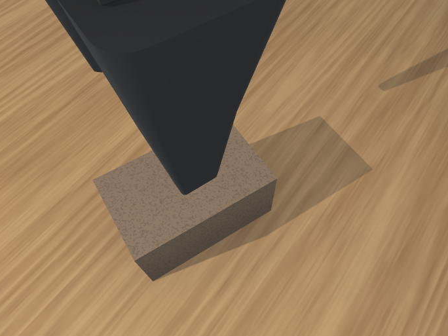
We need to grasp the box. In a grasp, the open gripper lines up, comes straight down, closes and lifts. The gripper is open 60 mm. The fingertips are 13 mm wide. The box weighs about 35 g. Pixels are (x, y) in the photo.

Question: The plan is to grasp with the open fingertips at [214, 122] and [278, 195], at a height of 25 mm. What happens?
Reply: It's held firmly, and lifts cleanly.
